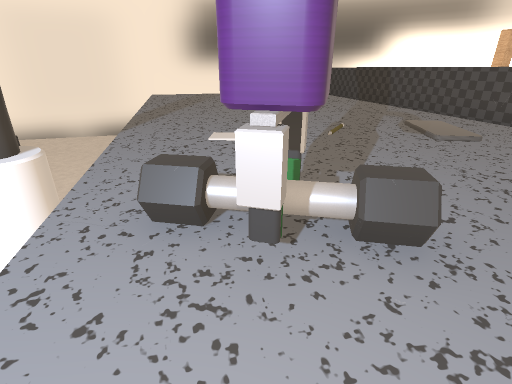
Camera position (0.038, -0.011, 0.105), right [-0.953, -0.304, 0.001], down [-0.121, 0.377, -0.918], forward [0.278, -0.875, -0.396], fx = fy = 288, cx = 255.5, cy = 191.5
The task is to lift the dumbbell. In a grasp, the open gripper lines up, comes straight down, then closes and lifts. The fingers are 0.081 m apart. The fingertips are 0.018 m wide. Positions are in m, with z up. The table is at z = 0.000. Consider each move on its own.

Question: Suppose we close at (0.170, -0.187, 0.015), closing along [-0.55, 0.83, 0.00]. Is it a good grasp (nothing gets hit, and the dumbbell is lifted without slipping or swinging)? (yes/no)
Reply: no

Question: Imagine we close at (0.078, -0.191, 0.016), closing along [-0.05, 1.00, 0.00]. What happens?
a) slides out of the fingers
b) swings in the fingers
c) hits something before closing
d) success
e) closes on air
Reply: d

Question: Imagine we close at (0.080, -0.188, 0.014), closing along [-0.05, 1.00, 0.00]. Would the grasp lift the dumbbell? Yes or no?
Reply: Yes
